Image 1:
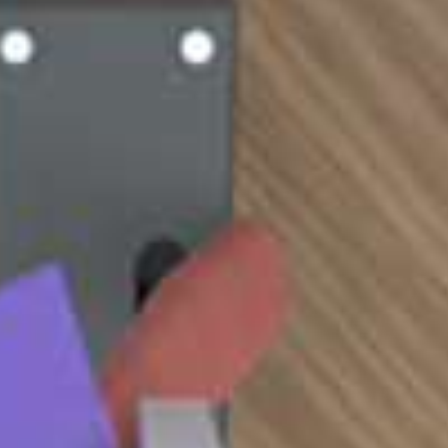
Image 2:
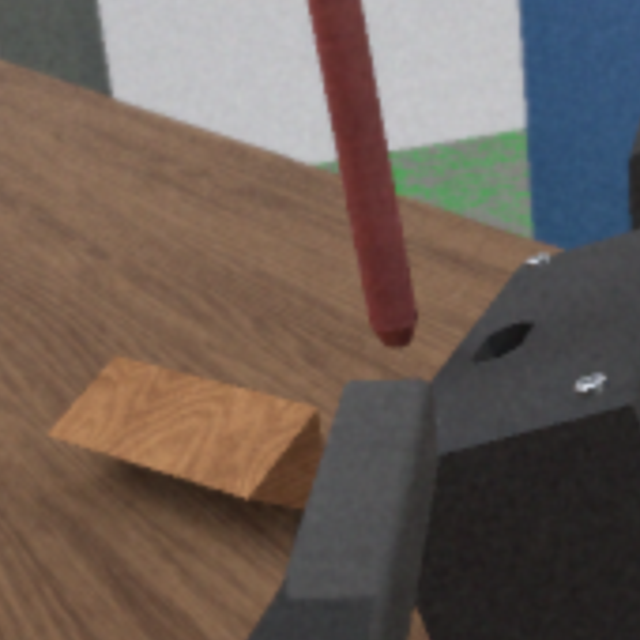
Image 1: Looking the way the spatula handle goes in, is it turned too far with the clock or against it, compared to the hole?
Against it
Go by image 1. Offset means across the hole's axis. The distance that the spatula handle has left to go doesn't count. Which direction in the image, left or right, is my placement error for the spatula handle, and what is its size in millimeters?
Right, 13.6 mm
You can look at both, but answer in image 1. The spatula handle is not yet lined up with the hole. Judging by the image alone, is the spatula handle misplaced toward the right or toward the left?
Toward the right
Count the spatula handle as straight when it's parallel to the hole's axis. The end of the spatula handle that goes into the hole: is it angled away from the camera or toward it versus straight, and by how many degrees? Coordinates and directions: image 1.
Away from the camera, 9°
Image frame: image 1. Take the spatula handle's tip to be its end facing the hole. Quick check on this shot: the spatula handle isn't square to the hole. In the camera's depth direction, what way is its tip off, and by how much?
Away from the camera, 9°
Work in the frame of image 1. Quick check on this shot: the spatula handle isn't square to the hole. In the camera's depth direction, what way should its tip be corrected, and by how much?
Toward the camera, 9°
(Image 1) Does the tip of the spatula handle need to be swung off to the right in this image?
No.
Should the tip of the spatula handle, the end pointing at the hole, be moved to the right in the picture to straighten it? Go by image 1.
No
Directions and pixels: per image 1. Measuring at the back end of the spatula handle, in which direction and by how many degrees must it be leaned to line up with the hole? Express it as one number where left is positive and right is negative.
-12°
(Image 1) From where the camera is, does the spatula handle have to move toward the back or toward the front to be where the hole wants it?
back
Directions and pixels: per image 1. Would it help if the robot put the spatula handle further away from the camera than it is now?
Yes
